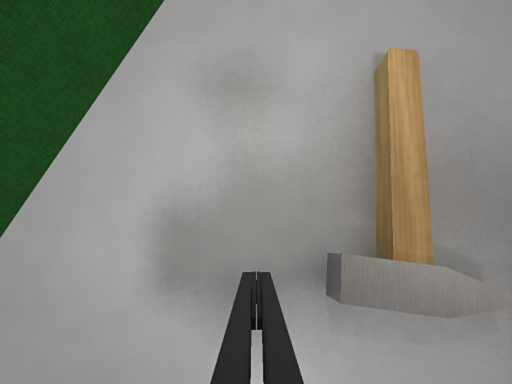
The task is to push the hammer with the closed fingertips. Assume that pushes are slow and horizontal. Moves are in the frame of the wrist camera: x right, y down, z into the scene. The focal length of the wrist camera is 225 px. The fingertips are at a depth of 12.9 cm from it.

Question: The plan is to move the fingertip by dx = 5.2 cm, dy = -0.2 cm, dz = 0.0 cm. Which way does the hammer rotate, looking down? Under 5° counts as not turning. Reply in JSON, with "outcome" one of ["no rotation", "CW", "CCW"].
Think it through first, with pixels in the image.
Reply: The push goes from (256, 276) to (346, 273).
In the image, it goes mostly right.
The center of mass is at (401, 269). Projected to the push's height, it's at (410, 270).
The push's line passes through the center of mass.
Pushing right, through the center of mass, slides it with almost no turn.
Answer: {"outcome": "no rotation"}
